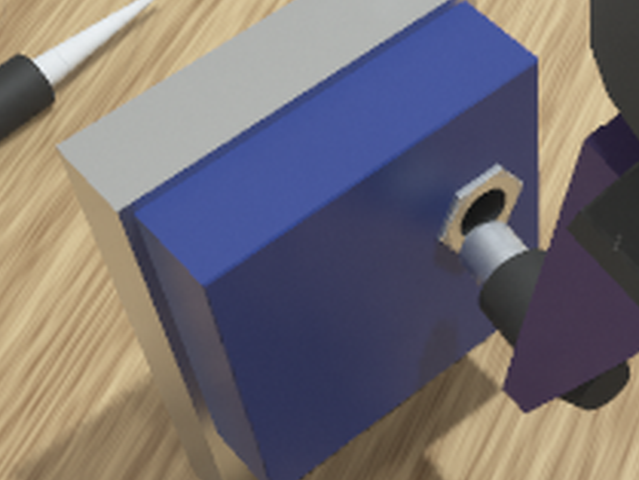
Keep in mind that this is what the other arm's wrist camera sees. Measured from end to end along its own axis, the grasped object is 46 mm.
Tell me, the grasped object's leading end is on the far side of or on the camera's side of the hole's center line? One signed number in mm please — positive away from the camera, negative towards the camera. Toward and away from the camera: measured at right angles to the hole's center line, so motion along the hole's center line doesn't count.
-2.6
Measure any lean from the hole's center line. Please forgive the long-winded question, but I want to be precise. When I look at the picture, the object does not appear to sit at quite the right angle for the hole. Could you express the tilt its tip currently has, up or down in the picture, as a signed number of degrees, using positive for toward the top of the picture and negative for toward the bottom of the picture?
+7°
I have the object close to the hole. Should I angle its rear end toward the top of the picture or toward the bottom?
Top
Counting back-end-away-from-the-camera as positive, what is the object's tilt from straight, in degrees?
-4 degrees
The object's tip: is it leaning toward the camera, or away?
away
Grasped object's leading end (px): x=479, y=238
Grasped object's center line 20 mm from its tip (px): x=531, y=301
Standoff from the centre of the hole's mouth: 4.8 mm
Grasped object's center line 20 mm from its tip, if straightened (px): x=542, y=295
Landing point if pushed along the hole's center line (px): x=464, y=225
